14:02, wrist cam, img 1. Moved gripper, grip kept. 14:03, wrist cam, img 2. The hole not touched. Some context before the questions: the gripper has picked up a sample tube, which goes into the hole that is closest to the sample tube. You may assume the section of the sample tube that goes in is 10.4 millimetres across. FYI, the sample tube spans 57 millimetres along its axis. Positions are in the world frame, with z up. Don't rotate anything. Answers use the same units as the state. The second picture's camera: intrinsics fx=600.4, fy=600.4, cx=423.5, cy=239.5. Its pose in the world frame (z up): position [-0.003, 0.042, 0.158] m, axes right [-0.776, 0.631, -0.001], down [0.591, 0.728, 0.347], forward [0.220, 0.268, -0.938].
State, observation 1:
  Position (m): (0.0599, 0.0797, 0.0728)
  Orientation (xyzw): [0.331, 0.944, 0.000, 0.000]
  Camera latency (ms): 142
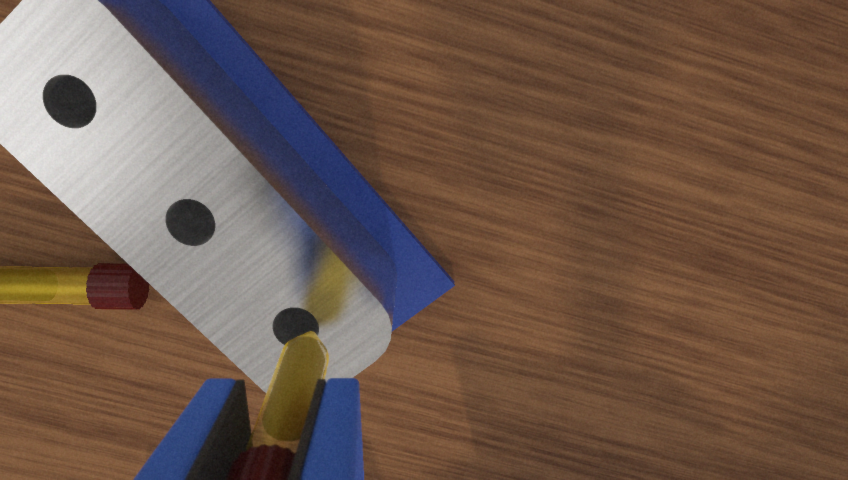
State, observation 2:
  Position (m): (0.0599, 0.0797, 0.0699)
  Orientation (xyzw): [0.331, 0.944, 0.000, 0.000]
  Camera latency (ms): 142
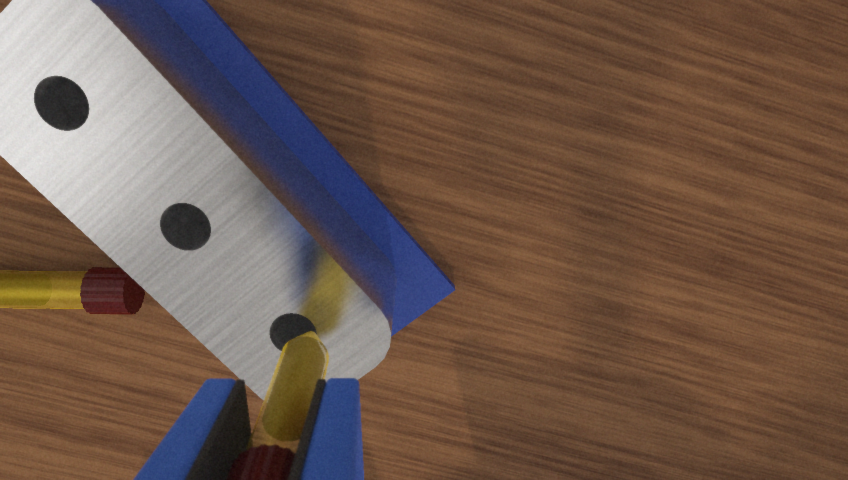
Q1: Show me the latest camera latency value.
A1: 142 ms

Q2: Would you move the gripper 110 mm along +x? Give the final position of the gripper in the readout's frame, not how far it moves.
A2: (0.1699, 0.0797, 0.0699)

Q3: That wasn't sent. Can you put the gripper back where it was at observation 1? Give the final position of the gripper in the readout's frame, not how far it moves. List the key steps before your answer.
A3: Now at (0.0599, 0.0797, 0.0699)
Move by (0.0000, 0.0000, 0.0029)
x: 0.0599 + 0.0000 = 0.0599
y: 0.0797 + 0.0000 = 0.0797
z: 0.0699 + 0.0029 = 0.0728
Answer: (0.0599, 0.0797, 0.0728)
